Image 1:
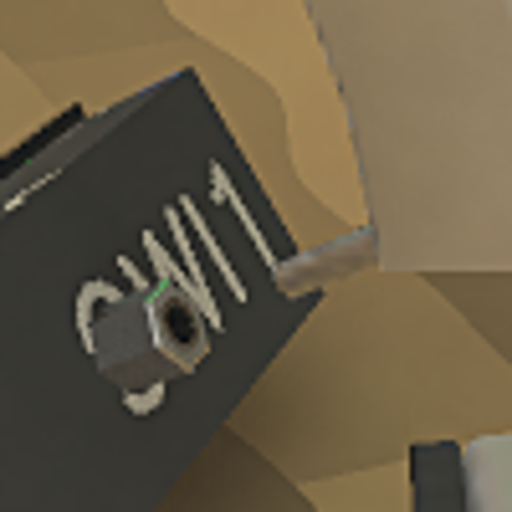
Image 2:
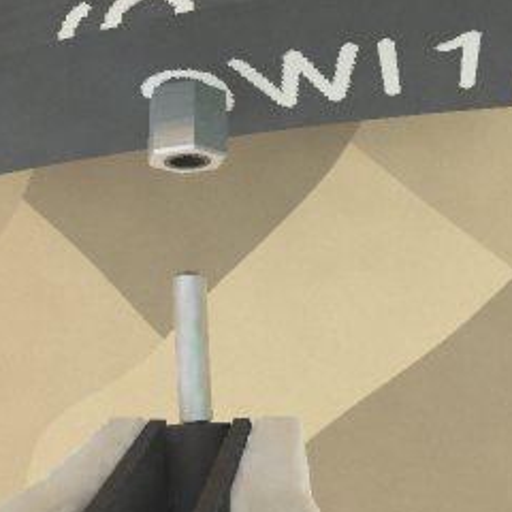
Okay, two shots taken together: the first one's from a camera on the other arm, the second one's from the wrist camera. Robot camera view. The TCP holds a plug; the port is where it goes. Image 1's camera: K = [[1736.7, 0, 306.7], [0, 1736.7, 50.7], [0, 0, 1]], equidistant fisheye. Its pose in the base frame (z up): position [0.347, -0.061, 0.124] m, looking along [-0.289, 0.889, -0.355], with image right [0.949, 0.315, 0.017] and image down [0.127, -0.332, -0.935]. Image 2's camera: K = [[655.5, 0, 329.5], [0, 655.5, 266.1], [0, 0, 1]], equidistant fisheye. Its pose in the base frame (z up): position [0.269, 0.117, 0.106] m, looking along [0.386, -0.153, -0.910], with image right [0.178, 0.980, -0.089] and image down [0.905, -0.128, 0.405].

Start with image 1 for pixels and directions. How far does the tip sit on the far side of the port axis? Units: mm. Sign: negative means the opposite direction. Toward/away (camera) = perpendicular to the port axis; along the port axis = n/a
0.0

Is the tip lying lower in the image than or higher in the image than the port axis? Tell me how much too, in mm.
Higher, 0.1 mm
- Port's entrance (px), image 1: (180, 324)
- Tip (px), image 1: (282, 282)
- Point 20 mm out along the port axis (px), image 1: (329, 263)
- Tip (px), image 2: (189, 272)
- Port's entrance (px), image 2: (187, 161)
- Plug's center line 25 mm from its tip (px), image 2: (200, 483)
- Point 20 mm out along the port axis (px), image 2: (190, 323)
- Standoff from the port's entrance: 14.0 mm
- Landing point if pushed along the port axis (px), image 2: (187, 161)
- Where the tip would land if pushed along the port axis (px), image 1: (180, 323)
